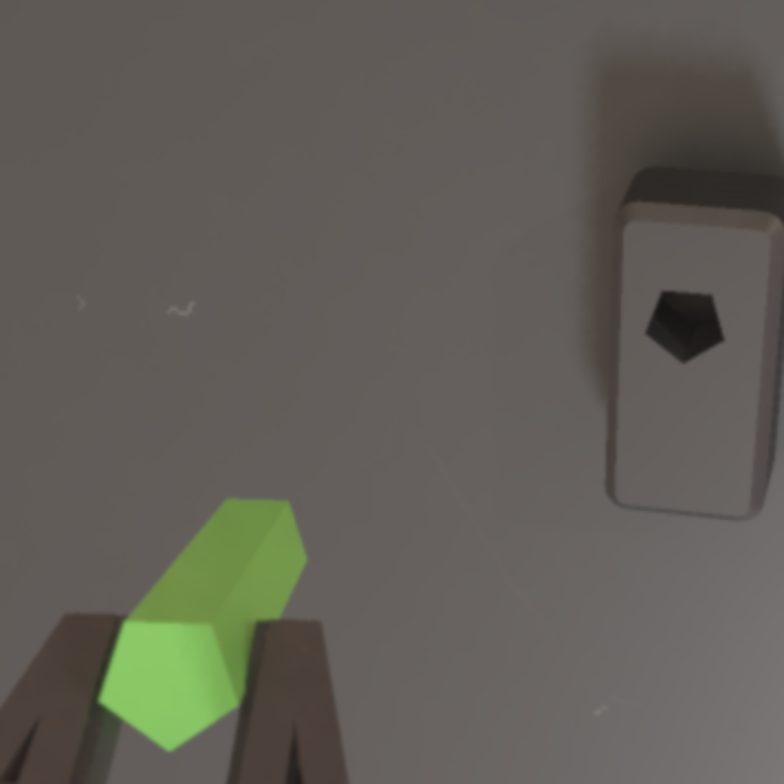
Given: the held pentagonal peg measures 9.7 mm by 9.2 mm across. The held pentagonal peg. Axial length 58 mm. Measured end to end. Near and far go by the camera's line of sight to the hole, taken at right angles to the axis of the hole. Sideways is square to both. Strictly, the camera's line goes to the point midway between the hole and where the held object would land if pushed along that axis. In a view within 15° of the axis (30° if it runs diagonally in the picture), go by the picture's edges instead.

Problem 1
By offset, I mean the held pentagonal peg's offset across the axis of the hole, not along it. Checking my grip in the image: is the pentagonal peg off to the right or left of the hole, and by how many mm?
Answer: Left, 32.6 mm
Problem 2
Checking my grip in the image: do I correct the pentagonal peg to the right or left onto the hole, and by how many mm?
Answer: Right, 32.6 mm
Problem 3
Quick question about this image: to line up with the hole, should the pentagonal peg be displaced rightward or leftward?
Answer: It should be displaced rightward.
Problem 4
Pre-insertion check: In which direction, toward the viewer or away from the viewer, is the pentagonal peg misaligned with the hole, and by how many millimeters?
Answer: Toward the viewer, 1.5 mm
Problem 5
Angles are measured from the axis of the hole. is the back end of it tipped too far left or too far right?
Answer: right
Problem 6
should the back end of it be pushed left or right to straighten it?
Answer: left
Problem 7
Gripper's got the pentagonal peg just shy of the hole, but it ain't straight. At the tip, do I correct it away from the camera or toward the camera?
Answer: Toward
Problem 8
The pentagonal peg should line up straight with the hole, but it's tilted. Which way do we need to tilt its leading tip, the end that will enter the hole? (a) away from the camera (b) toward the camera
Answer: b
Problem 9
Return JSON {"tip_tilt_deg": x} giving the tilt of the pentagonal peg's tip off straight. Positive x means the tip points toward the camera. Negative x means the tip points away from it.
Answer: {"tip_tilt_deg": -25}
